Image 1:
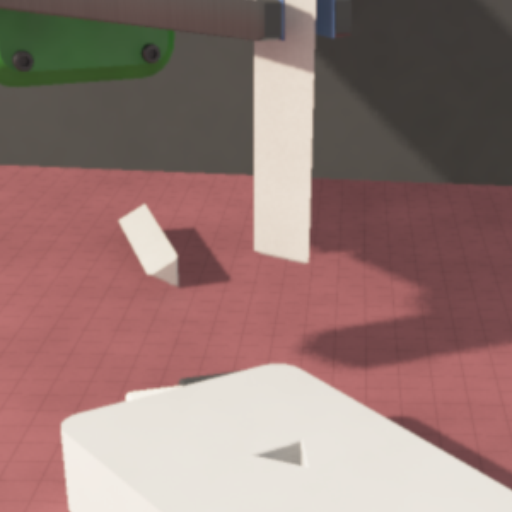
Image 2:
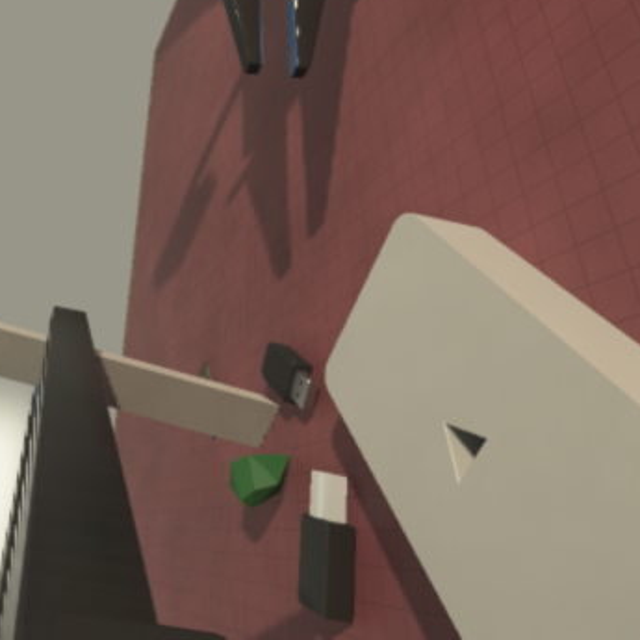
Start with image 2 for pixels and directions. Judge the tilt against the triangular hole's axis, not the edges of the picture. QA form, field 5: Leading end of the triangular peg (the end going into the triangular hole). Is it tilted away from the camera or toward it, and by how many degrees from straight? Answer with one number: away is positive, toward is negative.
-3°

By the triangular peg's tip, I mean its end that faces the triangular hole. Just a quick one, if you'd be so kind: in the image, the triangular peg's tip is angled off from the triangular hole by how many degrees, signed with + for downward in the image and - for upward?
+5°

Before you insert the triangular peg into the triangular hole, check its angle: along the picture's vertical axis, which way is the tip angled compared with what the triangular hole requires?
Down

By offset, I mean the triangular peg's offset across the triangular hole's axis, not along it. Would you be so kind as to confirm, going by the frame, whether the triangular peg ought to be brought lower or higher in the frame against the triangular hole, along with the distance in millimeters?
Higher, 1 mm

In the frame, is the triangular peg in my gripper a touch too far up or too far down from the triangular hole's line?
down
